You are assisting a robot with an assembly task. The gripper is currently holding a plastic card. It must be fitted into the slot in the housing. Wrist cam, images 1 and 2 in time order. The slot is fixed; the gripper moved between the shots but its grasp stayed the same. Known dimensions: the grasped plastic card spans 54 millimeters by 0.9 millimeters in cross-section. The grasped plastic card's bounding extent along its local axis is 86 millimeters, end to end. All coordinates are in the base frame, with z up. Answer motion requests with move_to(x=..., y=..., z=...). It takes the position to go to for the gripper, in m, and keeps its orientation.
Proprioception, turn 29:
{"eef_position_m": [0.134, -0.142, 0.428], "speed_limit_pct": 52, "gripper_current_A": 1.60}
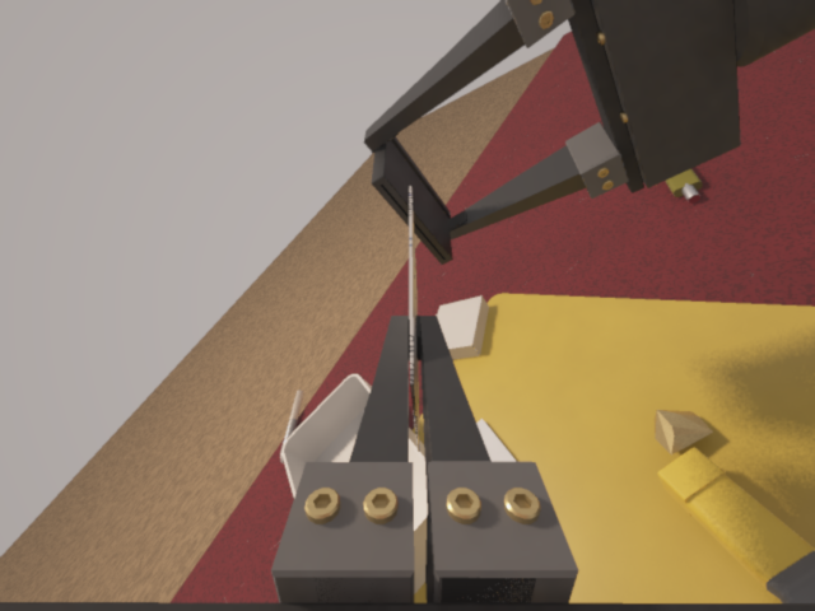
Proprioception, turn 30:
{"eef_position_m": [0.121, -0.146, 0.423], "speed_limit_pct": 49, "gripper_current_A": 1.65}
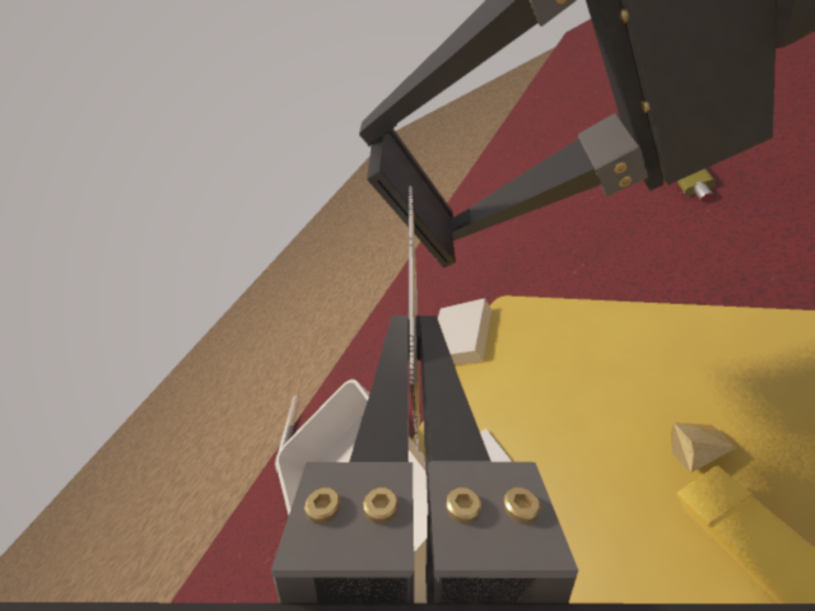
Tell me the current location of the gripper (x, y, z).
[0.121, -0.146, 0.423]

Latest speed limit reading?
49%
